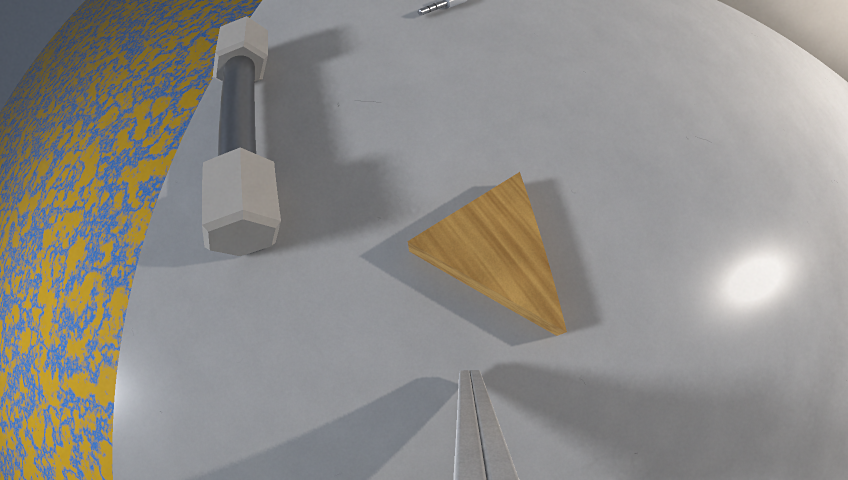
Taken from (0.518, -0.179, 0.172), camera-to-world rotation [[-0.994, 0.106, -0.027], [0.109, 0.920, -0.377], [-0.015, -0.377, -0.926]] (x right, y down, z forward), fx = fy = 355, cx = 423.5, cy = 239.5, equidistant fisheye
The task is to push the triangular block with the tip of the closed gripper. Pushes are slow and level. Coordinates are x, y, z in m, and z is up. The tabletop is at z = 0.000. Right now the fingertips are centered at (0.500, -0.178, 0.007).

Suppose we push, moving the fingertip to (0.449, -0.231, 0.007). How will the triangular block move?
It slides, and turns counterclockwise by about 45° (seen from above).

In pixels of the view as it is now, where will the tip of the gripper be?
(550, 254)

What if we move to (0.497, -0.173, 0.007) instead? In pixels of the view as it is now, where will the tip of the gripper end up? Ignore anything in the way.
(475, 386)
